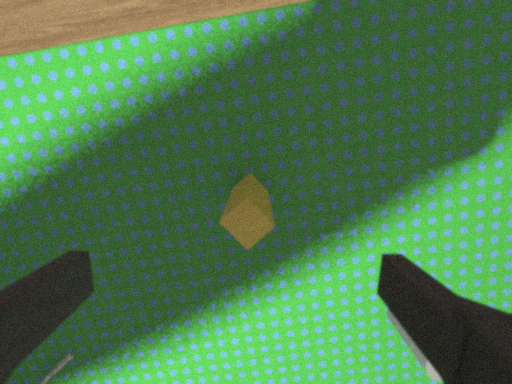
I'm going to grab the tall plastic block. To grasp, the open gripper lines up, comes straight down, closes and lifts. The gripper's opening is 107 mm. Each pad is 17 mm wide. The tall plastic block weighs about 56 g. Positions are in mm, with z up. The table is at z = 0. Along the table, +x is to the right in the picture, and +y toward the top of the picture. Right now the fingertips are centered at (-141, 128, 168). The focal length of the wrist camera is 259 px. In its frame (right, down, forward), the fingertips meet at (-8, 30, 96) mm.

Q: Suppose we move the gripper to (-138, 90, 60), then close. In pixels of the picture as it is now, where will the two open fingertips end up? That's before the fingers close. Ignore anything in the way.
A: (183, 244) and (315, 245)

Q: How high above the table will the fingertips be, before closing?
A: 60 mm

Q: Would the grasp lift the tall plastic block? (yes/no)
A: no

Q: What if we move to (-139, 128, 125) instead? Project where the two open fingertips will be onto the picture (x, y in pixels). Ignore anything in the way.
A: (143, 229) and (344, 231)

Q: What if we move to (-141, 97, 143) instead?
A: (132, 302) and (348, 304)

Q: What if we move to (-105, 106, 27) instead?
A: (228, 213) and (344, 214)

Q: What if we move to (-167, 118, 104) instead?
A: (114, 233) and (287, 235)

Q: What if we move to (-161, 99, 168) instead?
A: (50, 338) and (319, 340)

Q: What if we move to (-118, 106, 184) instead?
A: (139, 358) and (462, 361)

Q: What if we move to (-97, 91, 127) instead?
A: (225, 294) and (417, 295)

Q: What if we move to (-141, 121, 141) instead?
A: (128, 256) and (351, 258)
